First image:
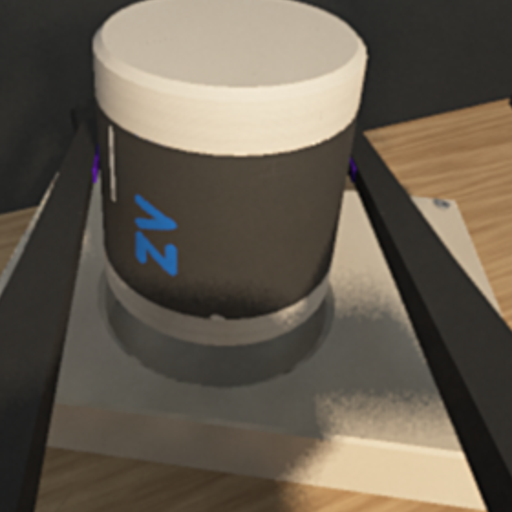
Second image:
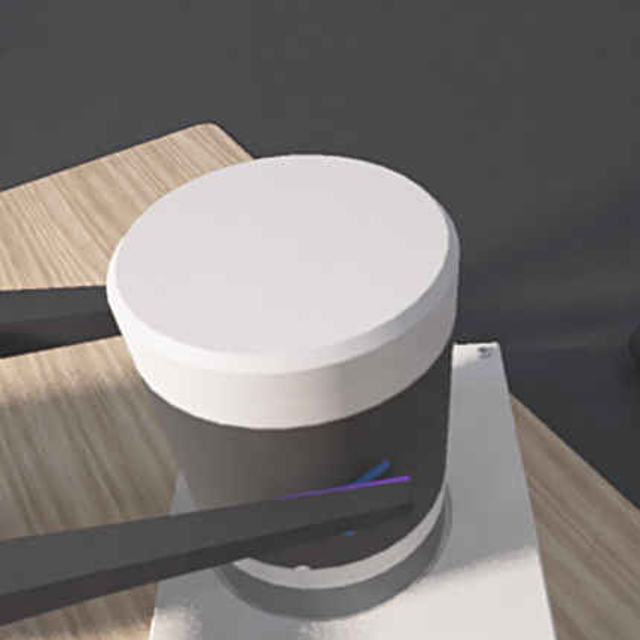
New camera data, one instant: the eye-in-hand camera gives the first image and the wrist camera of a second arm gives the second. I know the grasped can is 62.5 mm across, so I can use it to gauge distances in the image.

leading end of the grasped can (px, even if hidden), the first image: (215, 261)
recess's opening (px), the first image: (214, 286)
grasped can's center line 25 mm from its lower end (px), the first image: (219, 188)
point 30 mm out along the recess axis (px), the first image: (218, 202)
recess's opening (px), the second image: (325, 509)
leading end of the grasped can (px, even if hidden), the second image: (322, 487)
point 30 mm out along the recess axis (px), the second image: (312, 432)
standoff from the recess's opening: 9.4 mm
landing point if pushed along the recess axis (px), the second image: (326, 509)
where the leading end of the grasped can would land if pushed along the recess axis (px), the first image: (214, 286)
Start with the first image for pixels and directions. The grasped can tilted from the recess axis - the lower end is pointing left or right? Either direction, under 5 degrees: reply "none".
none
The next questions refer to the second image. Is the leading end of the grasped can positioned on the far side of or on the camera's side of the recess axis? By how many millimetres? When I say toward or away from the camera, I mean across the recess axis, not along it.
0.0 mm
